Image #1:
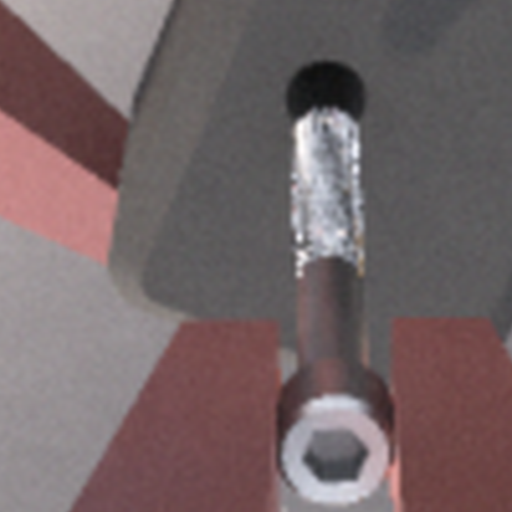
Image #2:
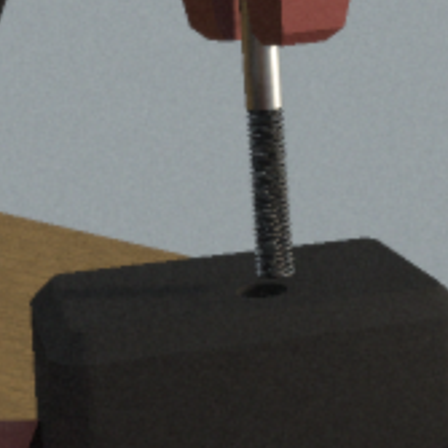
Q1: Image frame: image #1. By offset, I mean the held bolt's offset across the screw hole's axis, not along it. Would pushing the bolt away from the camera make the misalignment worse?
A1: Yes
